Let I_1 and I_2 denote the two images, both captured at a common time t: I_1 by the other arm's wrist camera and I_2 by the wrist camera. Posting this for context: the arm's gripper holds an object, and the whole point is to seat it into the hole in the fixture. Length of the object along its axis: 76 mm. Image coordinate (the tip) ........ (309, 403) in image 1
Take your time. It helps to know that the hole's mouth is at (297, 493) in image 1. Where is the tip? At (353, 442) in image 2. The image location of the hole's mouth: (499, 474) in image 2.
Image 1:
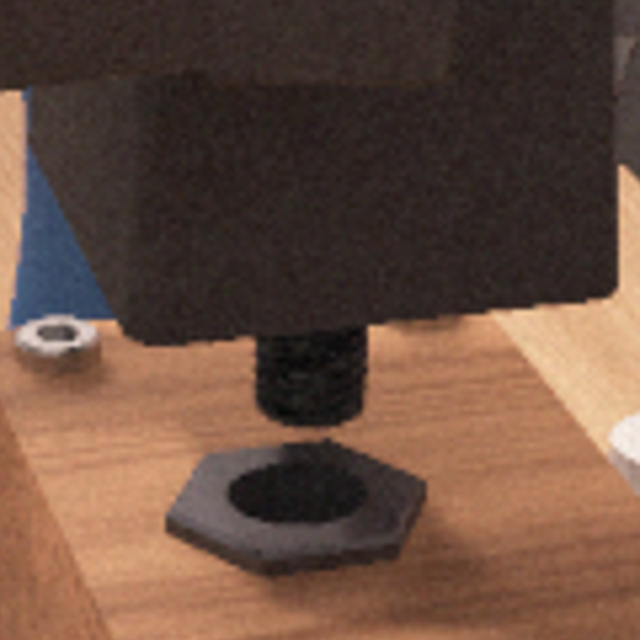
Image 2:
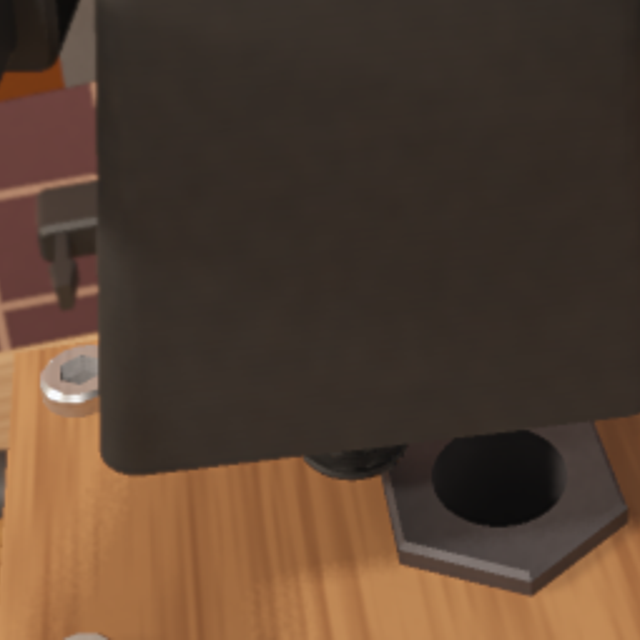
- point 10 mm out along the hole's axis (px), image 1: (298, 357)
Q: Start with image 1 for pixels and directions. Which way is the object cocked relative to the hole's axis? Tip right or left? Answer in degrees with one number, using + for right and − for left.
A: -1.3
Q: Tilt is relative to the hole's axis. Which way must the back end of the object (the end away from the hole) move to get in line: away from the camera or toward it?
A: Away from the camera
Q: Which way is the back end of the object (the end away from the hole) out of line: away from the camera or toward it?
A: Toward it
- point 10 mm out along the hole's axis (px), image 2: (493, 361)
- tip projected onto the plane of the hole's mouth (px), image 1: (309, 426)
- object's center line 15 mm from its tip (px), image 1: (315, 208)
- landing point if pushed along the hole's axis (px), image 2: (354, 461)
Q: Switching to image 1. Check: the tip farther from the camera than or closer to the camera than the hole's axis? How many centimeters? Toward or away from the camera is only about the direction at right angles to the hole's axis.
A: 1.0 cm farther
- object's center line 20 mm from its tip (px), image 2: (349, 203)
